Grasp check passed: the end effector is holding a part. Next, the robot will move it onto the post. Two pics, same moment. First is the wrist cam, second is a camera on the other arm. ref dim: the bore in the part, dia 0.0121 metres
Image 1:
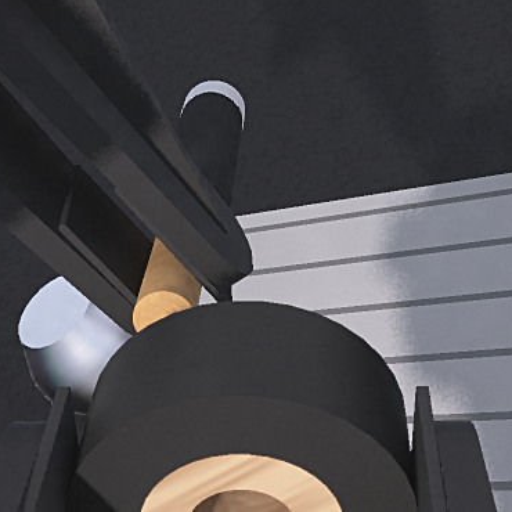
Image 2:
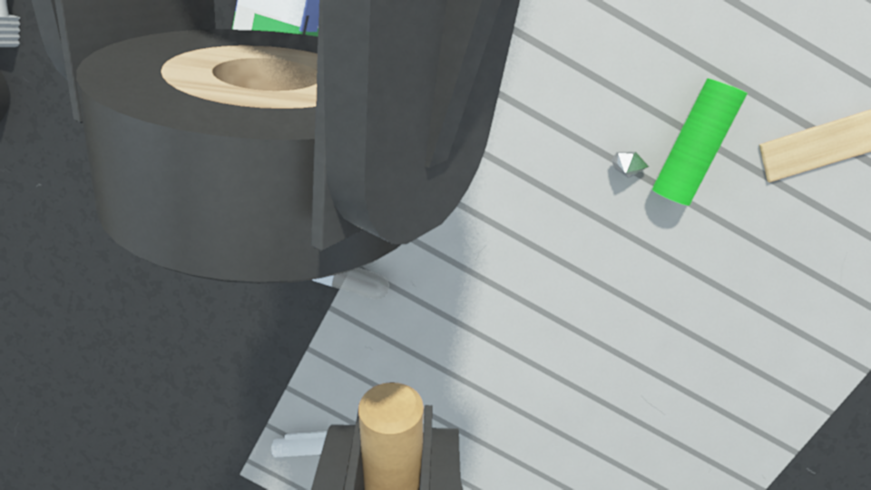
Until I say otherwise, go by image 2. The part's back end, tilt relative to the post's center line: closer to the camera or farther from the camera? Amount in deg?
6° farther
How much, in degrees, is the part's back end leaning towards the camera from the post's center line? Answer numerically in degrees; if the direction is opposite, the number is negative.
-6
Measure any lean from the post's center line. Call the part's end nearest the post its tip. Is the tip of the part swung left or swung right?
It's swung left.
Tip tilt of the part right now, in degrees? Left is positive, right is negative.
+7°
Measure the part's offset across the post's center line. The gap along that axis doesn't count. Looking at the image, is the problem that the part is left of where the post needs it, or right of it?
It's left of it.
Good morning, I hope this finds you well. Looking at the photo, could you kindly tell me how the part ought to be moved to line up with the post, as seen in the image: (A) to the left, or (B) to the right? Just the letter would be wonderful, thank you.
B
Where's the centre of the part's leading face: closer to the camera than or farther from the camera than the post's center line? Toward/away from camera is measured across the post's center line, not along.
farther
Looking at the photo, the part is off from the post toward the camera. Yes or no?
No
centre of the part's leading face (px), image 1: (249, 421)
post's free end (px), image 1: (163, 322)
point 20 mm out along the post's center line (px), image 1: (145, 396)
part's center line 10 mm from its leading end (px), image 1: (245, 484)
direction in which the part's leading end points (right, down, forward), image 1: [-0.01, -0.48, 0.88]
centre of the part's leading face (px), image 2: (268, 200)
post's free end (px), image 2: (390, 402)
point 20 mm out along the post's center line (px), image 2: (387, 304)
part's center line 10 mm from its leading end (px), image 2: (267, 125)
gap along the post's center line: 33.3 mm
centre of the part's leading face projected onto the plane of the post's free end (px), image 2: (296, 377)
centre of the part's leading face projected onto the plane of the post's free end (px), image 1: (258, 292)
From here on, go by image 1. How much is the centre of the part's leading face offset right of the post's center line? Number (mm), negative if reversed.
+13.9
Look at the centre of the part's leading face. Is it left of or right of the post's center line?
right
